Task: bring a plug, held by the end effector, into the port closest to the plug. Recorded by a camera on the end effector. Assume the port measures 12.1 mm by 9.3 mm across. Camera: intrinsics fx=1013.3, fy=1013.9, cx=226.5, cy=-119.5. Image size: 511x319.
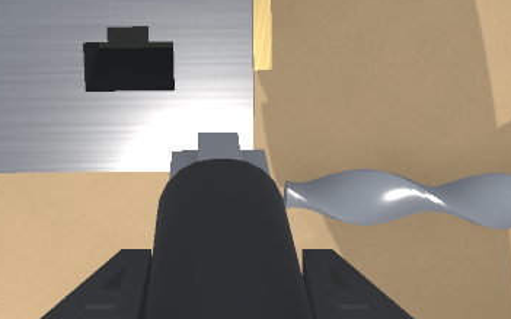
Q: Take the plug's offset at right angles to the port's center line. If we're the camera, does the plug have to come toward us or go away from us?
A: toward us
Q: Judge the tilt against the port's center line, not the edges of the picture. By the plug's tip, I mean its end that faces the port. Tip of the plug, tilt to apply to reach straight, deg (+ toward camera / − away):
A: 11.8°
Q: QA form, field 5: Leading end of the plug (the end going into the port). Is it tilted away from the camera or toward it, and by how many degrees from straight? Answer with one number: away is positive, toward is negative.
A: 11.8°
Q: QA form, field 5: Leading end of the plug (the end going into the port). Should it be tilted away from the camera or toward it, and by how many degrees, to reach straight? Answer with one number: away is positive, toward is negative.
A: -11.8°
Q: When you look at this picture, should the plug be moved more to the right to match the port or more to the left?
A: left
